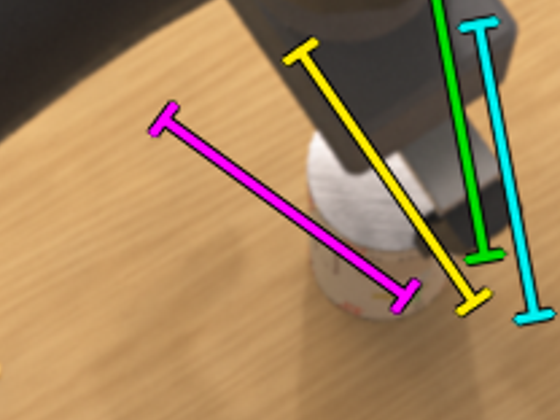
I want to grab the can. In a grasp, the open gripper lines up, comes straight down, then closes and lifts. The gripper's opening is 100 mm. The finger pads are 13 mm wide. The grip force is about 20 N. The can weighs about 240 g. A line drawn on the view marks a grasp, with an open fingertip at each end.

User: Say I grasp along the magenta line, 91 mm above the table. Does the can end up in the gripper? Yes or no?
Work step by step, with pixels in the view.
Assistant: Open fingertips: (163, 119) and (405, 296)
Way in: clear.
The fingers overlap it by 43 mm from their tips.
They only catch its edge, so the first finger pushes it aside.
Answer: No
